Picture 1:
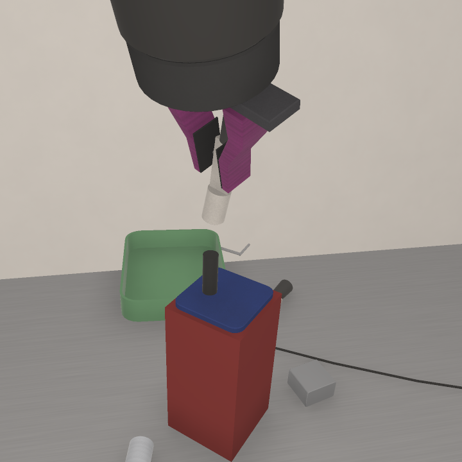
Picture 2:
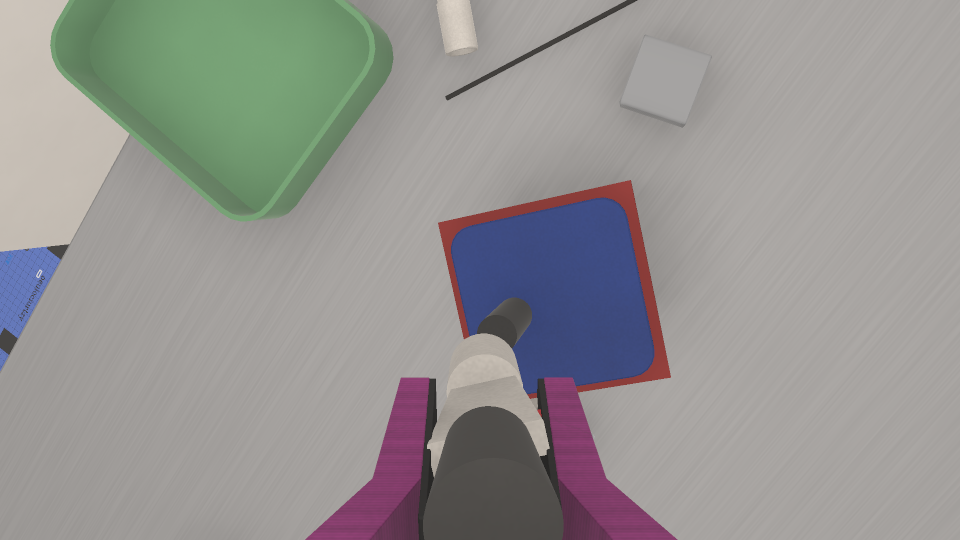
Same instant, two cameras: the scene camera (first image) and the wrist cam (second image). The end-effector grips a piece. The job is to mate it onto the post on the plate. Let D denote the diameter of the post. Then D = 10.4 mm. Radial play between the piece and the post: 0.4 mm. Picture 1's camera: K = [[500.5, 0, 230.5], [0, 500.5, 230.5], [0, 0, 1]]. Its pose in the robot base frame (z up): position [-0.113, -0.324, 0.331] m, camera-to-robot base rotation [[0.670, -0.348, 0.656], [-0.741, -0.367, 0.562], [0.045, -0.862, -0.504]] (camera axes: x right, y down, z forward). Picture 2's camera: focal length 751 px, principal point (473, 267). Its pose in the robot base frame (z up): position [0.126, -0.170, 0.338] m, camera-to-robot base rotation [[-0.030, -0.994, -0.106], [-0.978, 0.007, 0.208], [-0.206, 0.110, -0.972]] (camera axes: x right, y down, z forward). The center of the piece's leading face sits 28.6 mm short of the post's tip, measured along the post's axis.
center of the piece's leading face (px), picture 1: (213, 217)
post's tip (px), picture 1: (210, 254)
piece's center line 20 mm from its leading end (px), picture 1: (219, 191)
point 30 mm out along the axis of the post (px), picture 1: (211, 214)
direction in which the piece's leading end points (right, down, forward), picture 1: [-0.20, 0.77, 0.60]
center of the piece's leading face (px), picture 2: (483, 366)
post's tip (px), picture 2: (496, 335)
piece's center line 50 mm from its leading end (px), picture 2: (488, 440)
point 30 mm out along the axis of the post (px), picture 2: (472, 362)
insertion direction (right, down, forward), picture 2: [0.21, -0.11, 0.97]
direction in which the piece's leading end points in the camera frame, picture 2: [0.00, -0.10, 1.00]
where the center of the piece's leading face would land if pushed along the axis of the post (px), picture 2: (505, 339)
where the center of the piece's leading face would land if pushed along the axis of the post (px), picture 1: (211, 256)

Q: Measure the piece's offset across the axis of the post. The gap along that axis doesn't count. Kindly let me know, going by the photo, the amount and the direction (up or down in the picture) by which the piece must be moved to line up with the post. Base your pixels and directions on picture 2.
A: Up, 1.1 mm

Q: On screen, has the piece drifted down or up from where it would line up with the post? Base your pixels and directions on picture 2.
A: Down

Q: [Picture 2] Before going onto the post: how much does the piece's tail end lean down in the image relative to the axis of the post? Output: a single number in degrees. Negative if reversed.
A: -1

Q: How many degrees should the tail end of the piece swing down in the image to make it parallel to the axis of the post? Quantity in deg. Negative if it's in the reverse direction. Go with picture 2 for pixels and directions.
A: 1

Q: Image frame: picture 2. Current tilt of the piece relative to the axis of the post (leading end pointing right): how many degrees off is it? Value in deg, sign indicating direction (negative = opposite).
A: -12

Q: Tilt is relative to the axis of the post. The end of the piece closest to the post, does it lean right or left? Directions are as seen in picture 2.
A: It leans left.

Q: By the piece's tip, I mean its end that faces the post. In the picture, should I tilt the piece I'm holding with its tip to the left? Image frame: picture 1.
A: No

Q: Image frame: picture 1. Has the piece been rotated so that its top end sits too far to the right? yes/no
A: yes
